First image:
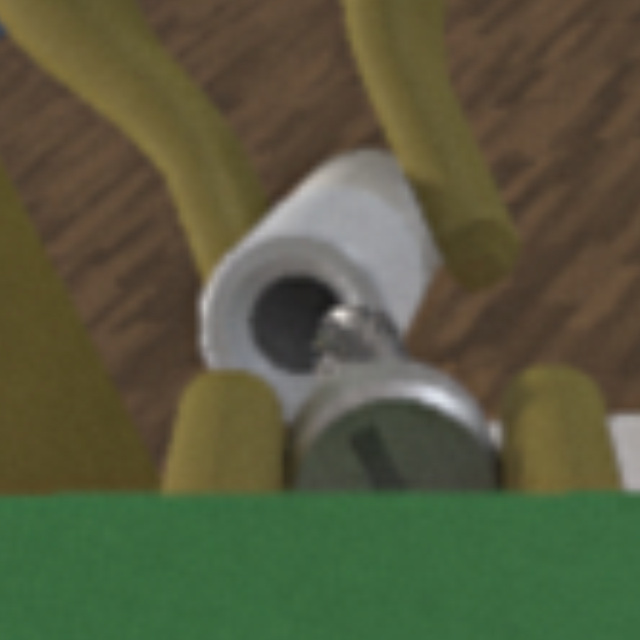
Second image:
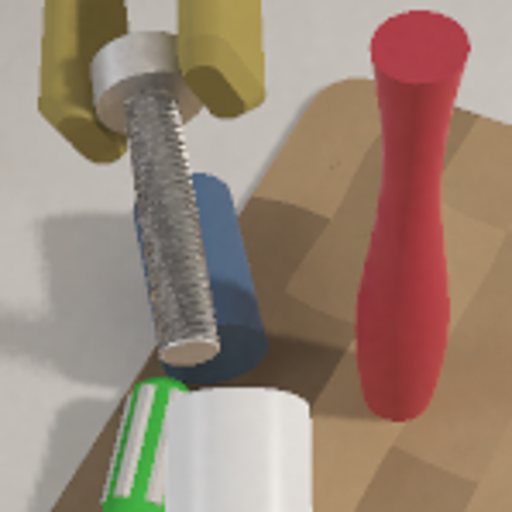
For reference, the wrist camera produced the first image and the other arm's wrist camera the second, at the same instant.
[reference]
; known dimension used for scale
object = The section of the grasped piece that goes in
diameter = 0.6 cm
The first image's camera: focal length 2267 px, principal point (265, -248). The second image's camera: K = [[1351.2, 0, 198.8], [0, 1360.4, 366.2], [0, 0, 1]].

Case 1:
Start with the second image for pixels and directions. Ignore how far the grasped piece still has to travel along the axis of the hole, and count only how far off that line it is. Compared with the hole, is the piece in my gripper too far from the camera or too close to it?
It's too far from the camera.

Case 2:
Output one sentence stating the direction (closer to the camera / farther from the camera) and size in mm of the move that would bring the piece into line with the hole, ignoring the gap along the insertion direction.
Move it 2 mm closer to the camera.

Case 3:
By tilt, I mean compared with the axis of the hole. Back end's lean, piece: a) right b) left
b

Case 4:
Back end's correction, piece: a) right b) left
a

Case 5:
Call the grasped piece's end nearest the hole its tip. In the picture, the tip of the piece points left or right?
right

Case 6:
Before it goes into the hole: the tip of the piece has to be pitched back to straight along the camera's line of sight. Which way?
Away from the lens

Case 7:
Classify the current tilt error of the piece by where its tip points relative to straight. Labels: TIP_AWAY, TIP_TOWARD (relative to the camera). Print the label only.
TIP_TOWARD

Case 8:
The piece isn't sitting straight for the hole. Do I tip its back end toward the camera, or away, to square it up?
Toward

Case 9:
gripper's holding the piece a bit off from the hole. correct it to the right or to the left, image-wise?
to the right
